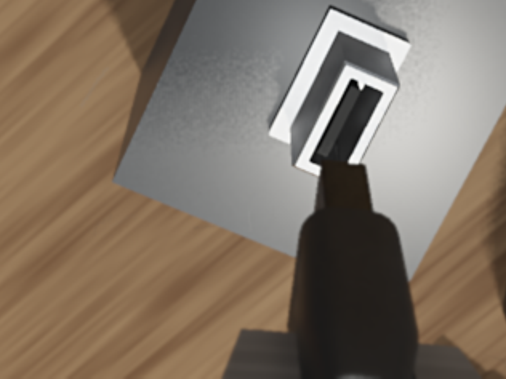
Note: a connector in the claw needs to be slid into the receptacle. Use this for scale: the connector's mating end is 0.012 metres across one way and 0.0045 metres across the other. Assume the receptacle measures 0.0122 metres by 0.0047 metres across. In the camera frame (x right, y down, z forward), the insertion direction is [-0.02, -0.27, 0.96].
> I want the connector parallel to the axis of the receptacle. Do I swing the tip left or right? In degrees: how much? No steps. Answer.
1 deg left
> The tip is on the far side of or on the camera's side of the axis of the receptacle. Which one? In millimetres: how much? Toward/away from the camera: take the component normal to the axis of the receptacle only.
4 mm to the camera's side
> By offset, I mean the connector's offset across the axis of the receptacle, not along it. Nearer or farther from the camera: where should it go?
farther
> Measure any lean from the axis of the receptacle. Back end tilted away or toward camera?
away
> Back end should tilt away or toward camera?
toward
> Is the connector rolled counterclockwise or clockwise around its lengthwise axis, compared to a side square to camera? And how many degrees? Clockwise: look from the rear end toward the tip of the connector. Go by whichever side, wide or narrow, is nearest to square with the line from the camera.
13 deg clockwise
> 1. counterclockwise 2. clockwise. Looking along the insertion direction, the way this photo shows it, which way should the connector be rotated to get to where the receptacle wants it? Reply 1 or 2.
2
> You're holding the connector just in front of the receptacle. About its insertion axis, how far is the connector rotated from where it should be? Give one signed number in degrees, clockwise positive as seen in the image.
-18°
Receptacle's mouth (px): x=346, y=127
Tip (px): x=335, y=216
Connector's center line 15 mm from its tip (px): x=344, y=298
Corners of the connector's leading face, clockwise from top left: x=320, y=157, x=366, y=162, x=350, y=272, x=305, y=268
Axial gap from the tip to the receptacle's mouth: 31 mm
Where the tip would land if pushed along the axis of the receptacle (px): x=320, y=103
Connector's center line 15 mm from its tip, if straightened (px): x=346, y=293
